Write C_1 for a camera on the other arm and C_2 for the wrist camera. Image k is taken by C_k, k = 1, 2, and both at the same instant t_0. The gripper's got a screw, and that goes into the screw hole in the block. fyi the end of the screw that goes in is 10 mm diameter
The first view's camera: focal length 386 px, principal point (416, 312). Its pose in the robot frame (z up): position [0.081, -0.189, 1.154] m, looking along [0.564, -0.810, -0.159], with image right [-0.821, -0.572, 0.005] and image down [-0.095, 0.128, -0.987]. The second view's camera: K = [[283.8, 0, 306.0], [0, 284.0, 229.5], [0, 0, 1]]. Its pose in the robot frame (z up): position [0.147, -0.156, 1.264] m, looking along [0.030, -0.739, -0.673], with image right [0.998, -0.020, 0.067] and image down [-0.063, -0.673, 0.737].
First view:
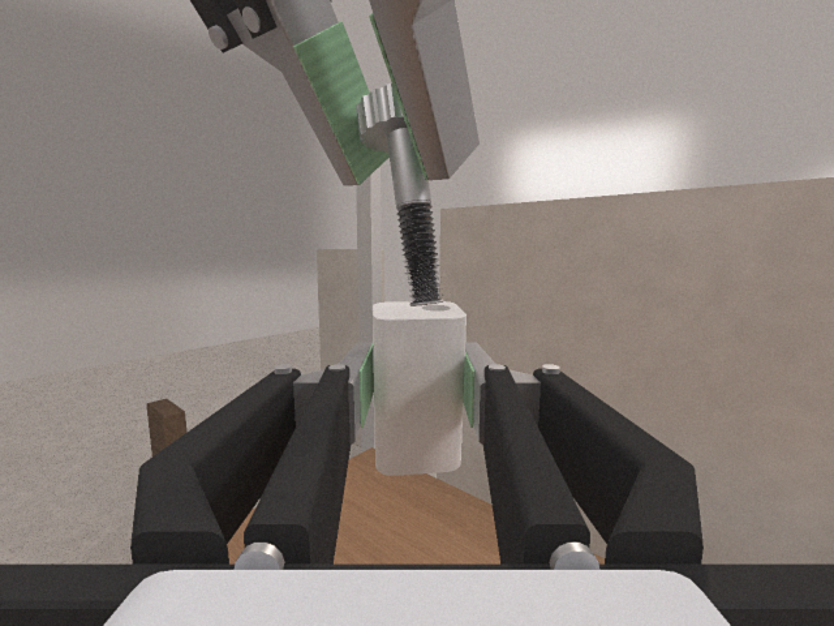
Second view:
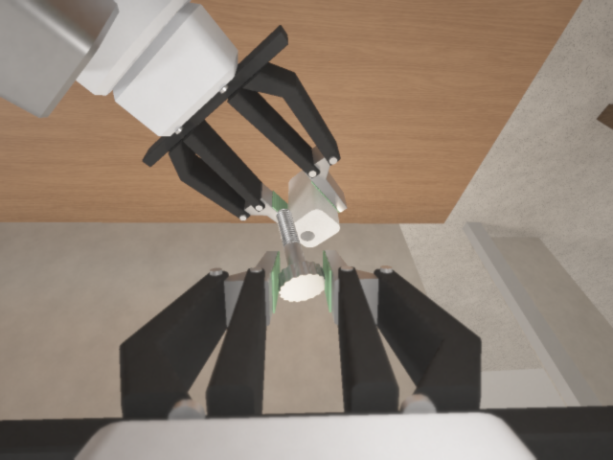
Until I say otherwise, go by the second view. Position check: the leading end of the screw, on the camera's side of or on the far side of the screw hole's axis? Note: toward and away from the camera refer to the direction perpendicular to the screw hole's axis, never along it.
camera's side

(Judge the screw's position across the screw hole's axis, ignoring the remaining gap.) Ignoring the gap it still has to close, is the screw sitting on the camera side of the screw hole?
Yes

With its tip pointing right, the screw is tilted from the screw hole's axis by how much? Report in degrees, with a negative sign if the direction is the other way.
-12

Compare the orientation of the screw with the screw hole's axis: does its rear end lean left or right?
right

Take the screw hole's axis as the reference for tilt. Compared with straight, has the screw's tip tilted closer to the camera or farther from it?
Closer to the camera.

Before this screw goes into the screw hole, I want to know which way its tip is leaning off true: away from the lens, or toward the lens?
Toward the lens

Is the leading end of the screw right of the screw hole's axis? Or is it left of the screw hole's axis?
left

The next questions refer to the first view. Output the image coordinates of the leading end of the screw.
(426, 304)

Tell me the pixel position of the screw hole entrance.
(436, 307)

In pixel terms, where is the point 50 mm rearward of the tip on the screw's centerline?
(402, 118)

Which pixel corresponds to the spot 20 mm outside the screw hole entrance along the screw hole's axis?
(437, 251)

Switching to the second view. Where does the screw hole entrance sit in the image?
(307, 236)

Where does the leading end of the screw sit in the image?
(283, 214)

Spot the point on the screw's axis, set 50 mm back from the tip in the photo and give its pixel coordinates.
(301, 282)

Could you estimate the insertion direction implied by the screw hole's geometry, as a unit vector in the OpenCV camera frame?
[-0.02, -0.70, 0.72]

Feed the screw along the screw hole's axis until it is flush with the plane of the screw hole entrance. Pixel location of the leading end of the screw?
(284, 205)

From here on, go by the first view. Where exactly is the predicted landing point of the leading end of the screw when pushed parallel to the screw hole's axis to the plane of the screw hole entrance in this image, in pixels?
(426, 332)

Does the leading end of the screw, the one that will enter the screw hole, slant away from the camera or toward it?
toward
